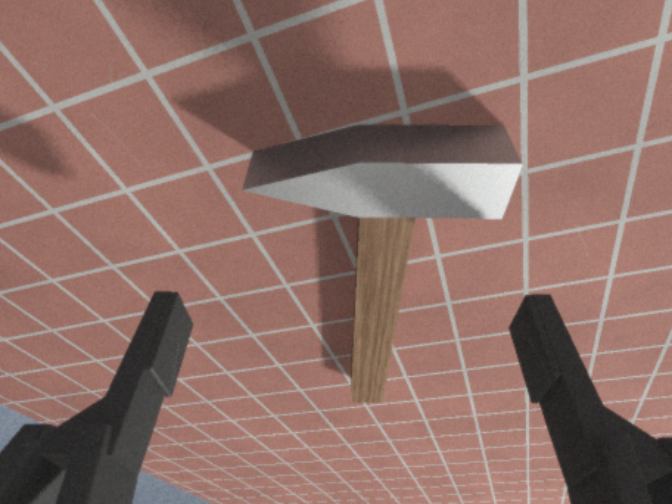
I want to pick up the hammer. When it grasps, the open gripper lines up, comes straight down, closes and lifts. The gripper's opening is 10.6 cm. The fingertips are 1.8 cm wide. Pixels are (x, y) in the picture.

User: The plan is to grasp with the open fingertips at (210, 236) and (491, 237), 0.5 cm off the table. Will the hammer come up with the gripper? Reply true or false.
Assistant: true
